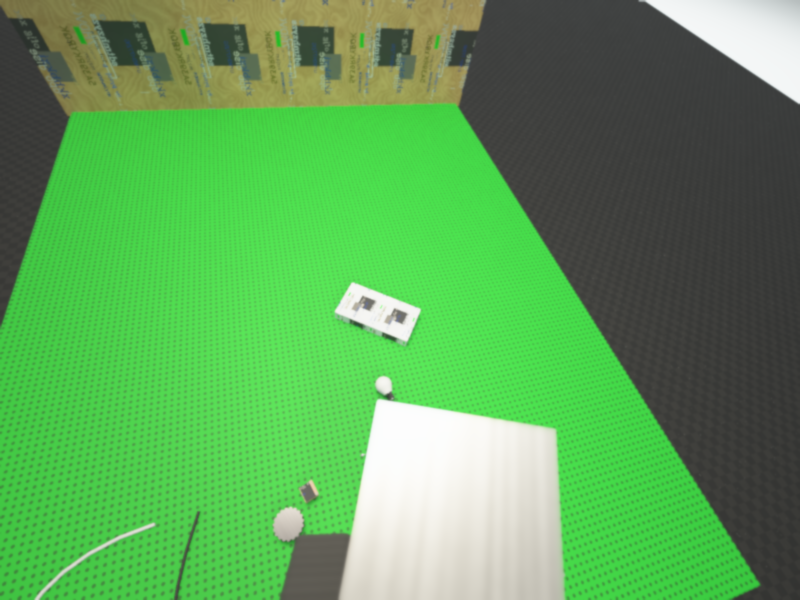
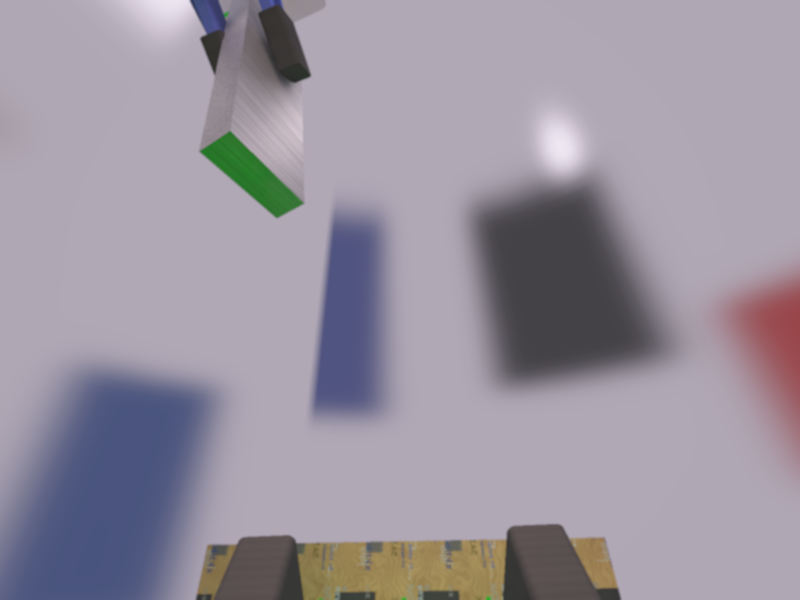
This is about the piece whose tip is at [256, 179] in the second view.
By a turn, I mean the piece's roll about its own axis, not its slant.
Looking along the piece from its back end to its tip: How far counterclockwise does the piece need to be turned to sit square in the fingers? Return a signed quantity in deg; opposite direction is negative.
11.5
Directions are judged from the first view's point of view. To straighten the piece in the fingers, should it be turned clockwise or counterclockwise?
Counterclockwise
